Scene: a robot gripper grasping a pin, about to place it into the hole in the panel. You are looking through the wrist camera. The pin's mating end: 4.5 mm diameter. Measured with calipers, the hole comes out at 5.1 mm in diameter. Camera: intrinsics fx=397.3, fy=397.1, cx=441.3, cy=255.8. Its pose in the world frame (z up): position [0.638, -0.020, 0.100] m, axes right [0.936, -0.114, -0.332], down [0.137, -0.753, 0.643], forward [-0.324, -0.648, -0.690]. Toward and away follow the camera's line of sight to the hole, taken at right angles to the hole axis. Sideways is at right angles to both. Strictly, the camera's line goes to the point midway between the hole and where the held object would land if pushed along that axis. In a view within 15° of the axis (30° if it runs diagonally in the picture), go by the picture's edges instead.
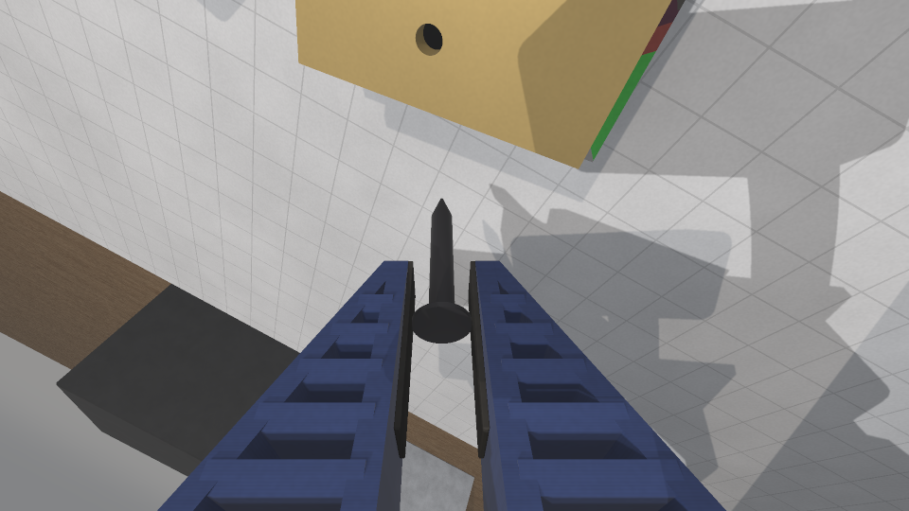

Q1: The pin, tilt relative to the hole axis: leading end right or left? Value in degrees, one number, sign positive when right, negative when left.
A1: -16
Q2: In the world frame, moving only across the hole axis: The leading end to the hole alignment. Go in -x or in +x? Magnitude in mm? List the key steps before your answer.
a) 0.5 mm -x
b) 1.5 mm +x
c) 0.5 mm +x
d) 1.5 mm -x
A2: Move right ≈ -21.3 mm, along [0.73, -0.68, 0.00]
Move away from the camera ≈ -25.1 mm, along [-0.68, -0.73, 0.00]
x: -21.3 × 0.73 + -25.1 × -0.68 = 1.5 mm
Final answer: b
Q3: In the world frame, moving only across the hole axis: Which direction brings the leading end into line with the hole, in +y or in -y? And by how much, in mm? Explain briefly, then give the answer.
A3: Move right ≈ -21.3 mm, along [0.73, -0.68, 0.00]
Move away from the camera ≈ -25.1 mm, along [-0.68, -0.73, 0.00]
y: -21.3 × -0.68 + -25.1 × -0.73 = 32.8 mm
Final answer: +y, 32.8 mm
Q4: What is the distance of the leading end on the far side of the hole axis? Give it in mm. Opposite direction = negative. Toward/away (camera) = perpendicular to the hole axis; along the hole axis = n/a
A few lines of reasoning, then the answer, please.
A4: Leading end at x=441, y=199, hole at x=428, y=40
Gap along the axis ≈ 0.3 mm
Pushed straight in, it lands at x=442, y=198
Its miss has a component of 108.1 px away from the camera
Scale that way ≈ 4.31 px/mm
Offset = 108.1 / 4.31 = 25.1 mm
Final answer: 25.1
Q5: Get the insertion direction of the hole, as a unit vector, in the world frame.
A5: [0.00, 0.00, -1.00]
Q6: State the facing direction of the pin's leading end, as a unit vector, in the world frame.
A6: [-0.33, 0.04, -0.94]
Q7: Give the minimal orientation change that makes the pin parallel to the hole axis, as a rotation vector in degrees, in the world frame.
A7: [-2, -19, 0]
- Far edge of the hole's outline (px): x=421, y=51
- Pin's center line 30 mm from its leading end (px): x=441, y=299
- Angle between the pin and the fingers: 0°
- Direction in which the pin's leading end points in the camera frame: [0.00, -0.68, 0.73]
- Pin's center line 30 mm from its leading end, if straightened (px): x=385, y=291
